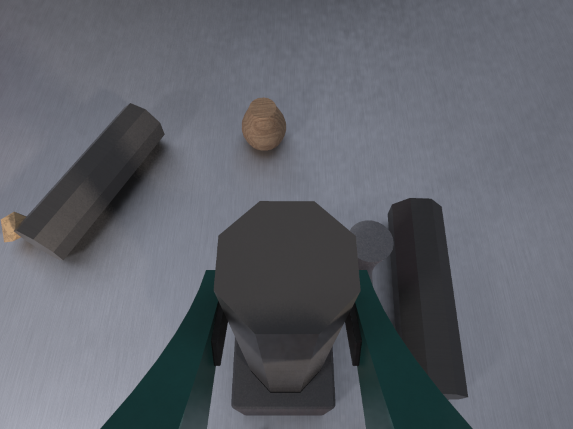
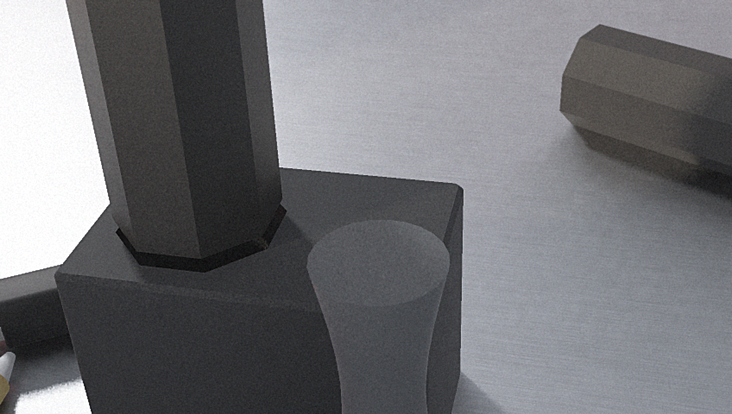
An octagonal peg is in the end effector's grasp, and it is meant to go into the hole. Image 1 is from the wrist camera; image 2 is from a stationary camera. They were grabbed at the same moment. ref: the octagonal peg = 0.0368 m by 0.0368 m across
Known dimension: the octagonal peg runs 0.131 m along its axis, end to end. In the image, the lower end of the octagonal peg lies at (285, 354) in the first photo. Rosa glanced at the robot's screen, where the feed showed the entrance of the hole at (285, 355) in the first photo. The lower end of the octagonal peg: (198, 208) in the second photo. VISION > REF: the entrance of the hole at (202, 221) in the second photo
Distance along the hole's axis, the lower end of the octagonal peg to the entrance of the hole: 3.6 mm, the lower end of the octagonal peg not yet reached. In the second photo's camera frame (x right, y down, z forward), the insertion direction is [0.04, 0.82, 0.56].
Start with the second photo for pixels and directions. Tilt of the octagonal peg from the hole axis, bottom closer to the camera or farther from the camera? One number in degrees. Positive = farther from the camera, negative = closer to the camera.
0

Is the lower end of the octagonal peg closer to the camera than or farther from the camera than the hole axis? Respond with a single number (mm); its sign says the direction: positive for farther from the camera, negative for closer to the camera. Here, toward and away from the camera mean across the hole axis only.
0.1
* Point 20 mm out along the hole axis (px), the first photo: (285, 347)
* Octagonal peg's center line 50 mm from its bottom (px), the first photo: (285, 333)
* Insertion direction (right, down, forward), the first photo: [0.00, 0.47, 0.88]
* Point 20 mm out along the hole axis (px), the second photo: (190, 149)
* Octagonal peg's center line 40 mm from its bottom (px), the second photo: (174, 54)
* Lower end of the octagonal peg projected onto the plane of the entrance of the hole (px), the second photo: (200, 221)
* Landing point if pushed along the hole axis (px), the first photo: (285, 355)
